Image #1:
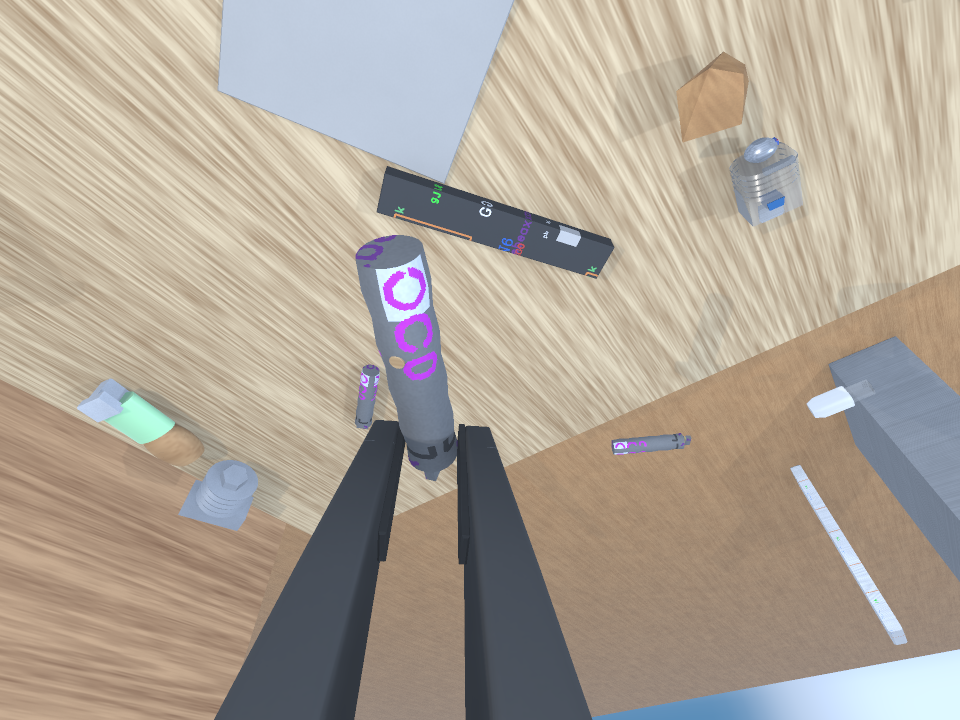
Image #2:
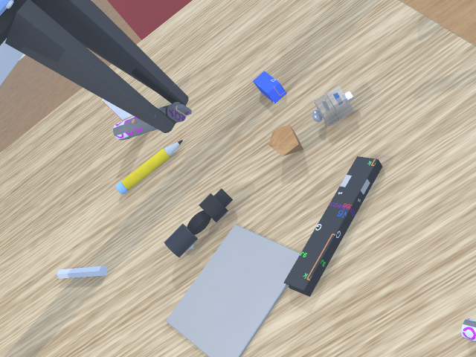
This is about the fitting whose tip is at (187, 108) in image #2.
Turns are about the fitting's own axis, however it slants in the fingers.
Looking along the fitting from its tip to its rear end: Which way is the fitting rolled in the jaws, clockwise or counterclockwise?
counterclockwise
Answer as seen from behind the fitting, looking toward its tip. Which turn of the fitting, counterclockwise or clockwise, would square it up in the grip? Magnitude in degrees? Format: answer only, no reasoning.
counterclockwise, 17°
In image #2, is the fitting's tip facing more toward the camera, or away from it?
toward
